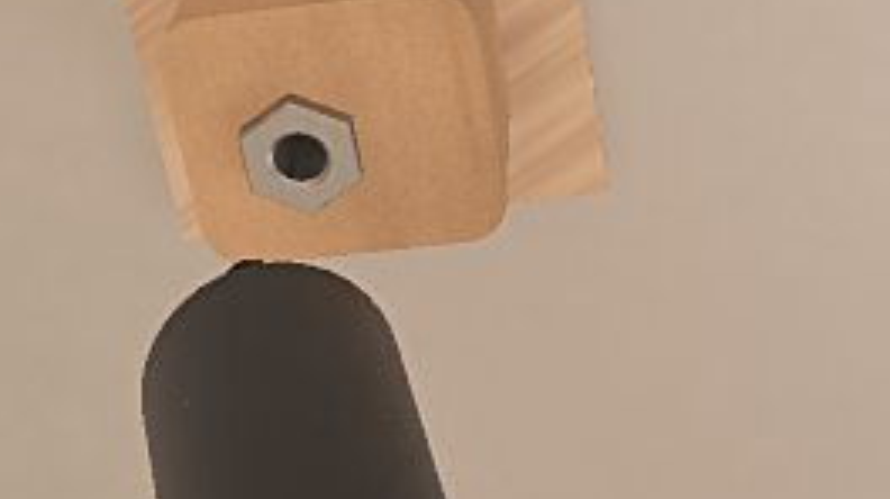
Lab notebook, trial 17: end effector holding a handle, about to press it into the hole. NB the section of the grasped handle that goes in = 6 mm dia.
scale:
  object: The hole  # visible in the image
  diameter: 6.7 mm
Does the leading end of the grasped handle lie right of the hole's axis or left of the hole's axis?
Left

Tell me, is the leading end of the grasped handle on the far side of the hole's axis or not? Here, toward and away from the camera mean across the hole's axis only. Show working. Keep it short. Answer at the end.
Tip at (249, 285), hole at (298, 160)
Gap along the axis ≈ 33.8 mm
Pushed straight in, it lands at (294, 118)
Its miss has a component of 40.1 px towards the camera
Scale that way ≈ 7.09 px/mm
Offset = 40.1 / 7.09 = 5.7 mm
Answer: No

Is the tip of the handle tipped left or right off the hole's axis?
Left

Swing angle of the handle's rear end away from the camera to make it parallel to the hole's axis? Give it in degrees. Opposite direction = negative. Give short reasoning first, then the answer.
Tip at (249, 285)
30 mm back along its center line: (281, 419)
If it were straight, that would be at (191, 494)
The difference has a component of 79.5 px towards the camera
At about 9.29 px/mm, that's 79.5 / 9.29 = 8.6 mm
Its rear end leans asin(8.6 / 30) = 17° that way, so its tip points away from the camera
Answer: 17
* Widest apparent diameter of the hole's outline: 55 px
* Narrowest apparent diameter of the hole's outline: 47 px
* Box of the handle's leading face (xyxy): [220, 258, 277, 311]
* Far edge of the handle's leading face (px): (243, 312)
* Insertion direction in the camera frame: [0.06, -0.37, 0.93]
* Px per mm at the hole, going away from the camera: 7.0
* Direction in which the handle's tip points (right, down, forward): [-0.20, -0.14, 0.97]
